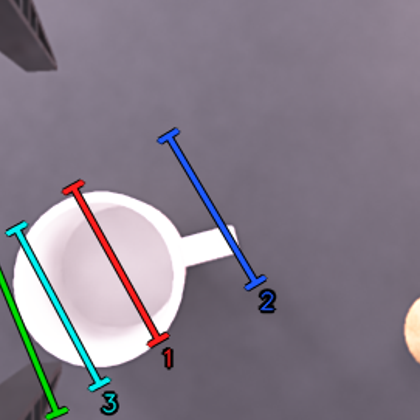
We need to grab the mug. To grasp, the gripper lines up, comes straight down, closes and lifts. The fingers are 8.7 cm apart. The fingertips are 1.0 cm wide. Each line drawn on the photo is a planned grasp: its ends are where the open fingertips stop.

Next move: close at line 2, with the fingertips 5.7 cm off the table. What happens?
It's held firmly, and lifts cleanly.
